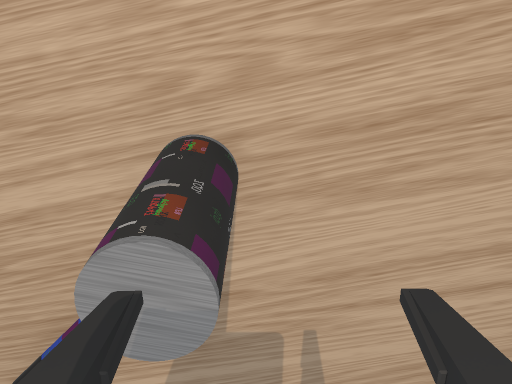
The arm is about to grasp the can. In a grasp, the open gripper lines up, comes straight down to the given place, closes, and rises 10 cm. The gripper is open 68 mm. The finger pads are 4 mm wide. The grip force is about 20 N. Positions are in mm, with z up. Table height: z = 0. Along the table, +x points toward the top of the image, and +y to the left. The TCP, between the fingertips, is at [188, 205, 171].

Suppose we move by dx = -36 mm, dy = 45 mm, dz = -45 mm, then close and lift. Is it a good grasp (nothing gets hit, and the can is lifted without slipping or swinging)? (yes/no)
yes

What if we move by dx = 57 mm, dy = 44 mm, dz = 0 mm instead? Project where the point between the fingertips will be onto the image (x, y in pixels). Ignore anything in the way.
[70, 74]

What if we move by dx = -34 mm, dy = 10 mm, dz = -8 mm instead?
[237, 369]

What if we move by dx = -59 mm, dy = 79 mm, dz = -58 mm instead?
[86, 325]

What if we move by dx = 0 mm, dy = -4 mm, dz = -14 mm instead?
[284, 267]
